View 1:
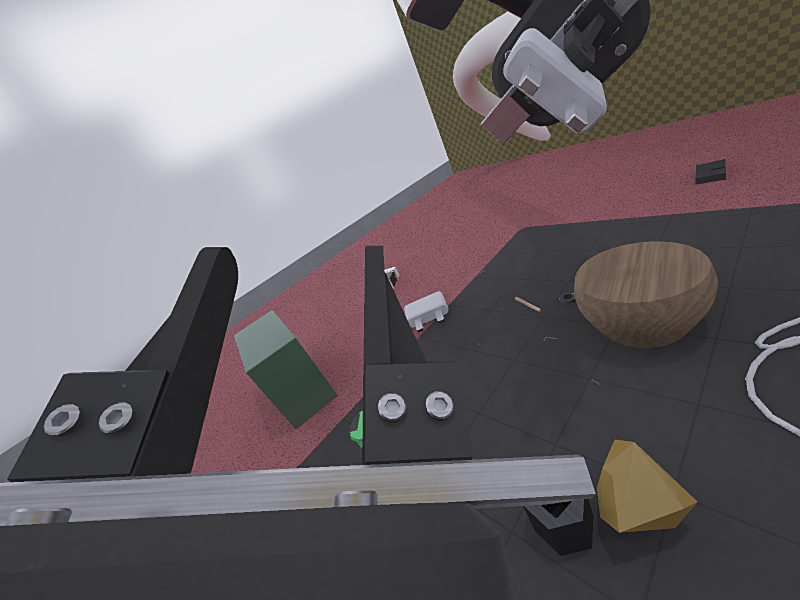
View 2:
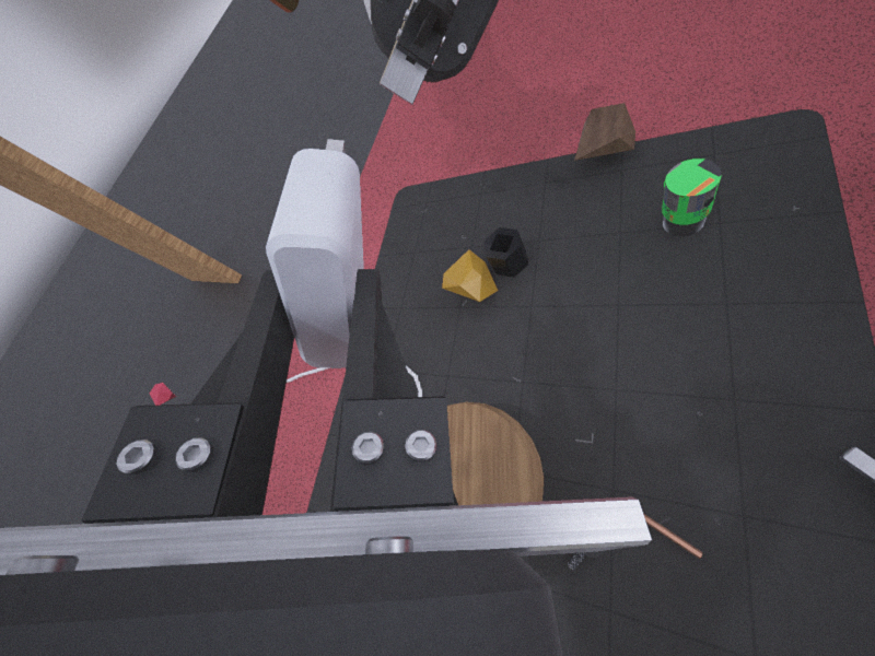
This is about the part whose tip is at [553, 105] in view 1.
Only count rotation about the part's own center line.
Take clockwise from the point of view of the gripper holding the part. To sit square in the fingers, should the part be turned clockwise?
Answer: no
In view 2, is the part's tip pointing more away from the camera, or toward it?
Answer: away
